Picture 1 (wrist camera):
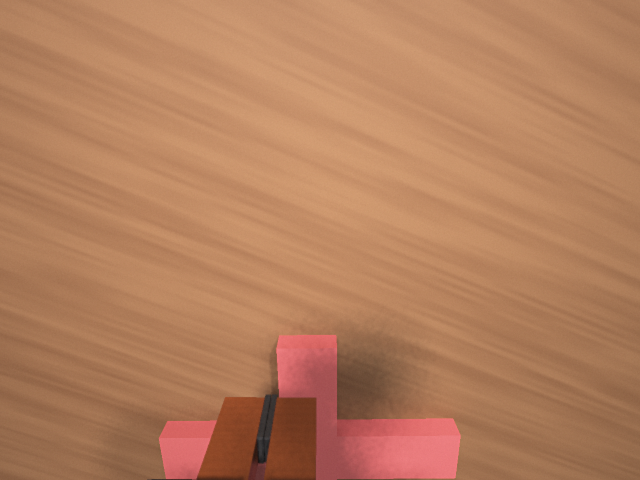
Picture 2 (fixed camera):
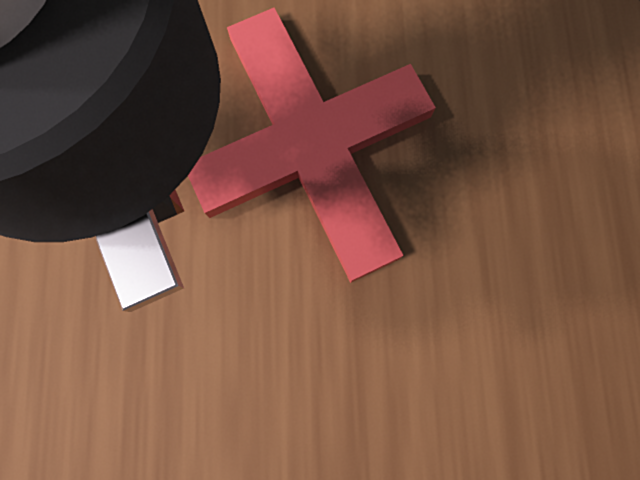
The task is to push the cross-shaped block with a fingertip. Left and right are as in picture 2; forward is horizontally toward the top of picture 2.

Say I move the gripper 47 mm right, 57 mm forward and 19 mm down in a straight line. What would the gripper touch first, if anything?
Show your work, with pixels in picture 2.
Path of the gripper's tip: (161, 184) to (285, 75)
Height above the table: 53 mm to 34 mm
Nothing is in the way.
Answer: Nothing
